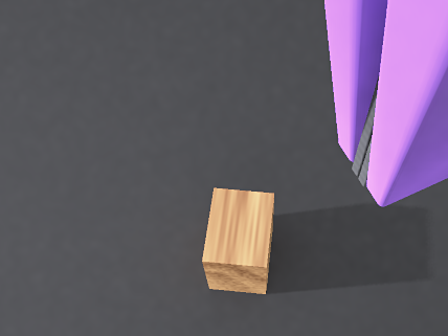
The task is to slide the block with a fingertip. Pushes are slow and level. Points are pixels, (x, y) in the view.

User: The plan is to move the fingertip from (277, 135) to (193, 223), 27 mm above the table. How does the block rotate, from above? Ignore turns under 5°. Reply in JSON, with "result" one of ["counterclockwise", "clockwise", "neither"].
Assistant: {"result": "counterclockwise"}
